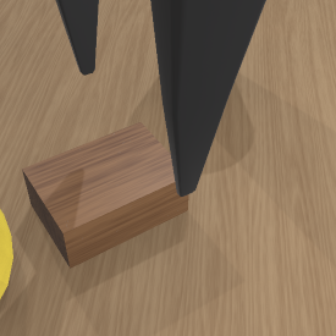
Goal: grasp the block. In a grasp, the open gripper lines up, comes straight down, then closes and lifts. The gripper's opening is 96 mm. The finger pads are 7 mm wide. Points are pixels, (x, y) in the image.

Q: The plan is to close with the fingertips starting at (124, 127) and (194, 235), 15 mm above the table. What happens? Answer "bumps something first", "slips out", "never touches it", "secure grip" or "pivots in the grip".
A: secure grip
